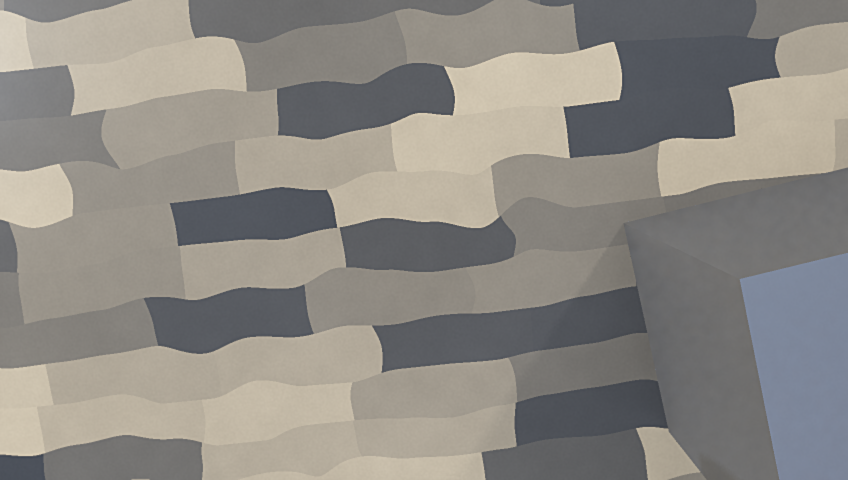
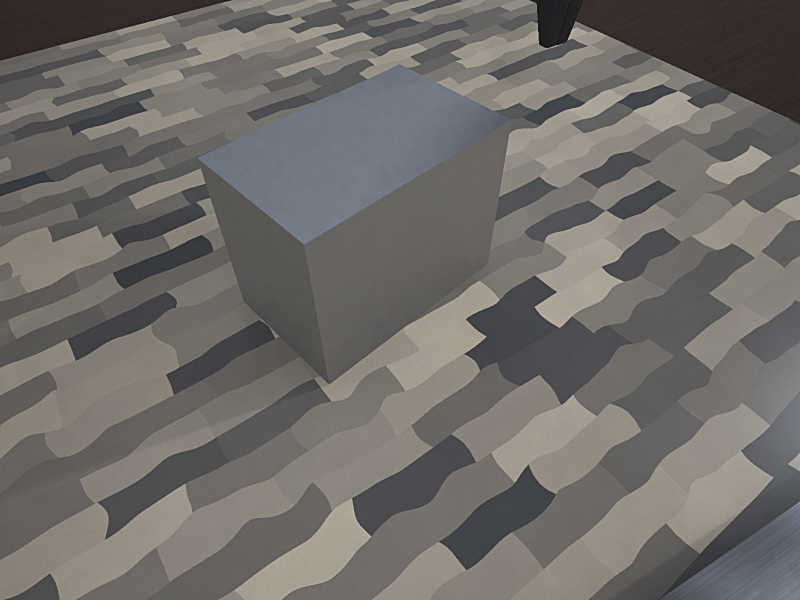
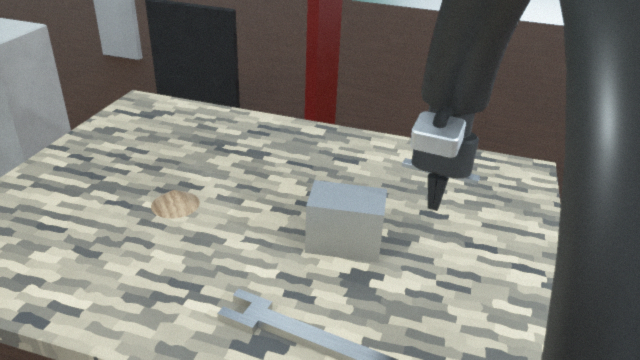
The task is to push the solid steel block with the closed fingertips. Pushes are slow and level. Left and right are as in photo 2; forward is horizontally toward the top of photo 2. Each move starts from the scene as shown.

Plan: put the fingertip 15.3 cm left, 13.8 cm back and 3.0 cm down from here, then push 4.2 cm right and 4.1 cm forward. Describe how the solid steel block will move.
It slides along with almost no turn.

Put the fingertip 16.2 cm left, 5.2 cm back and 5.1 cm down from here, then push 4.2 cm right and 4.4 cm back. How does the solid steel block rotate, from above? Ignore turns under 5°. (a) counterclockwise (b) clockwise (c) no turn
a

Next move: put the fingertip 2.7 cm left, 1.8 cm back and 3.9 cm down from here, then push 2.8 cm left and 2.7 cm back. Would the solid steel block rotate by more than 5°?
No

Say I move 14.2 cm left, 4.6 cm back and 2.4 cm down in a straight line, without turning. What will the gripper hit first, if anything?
The solid steel block

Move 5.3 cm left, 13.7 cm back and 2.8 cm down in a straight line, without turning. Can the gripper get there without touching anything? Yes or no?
No

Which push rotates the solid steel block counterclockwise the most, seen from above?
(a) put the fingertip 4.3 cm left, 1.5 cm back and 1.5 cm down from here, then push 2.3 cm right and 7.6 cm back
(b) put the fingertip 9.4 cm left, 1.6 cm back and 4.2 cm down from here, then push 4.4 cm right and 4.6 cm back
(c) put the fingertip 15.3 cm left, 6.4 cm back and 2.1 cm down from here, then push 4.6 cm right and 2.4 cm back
(c)
